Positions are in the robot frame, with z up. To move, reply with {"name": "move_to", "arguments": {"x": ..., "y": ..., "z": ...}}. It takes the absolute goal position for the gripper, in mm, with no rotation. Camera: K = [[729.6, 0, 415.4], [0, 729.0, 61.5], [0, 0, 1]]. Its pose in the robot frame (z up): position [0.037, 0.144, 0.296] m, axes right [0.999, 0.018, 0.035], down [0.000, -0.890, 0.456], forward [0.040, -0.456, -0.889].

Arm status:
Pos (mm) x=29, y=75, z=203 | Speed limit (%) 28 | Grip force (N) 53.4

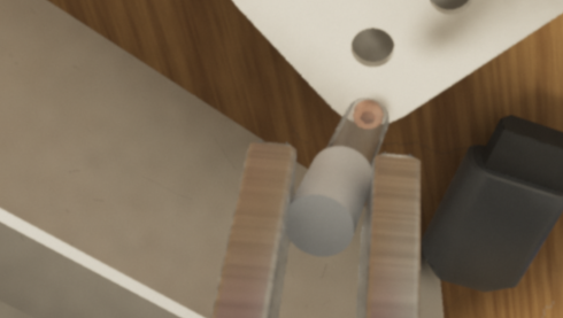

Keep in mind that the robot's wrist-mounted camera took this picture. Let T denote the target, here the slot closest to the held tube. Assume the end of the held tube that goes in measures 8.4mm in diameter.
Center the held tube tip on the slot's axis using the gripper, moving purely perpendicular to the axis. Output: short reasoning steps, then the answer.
Now at x=29, y=75, z=203
Move by x=1, y=7, z=0
x: 29 + 1 = 30
y: 75 + 7 = 82
z: 203 + 0 = 203
Answer: {"name": "move_to", "arguments": {"x": 30, "y": 82, "z": 203}}
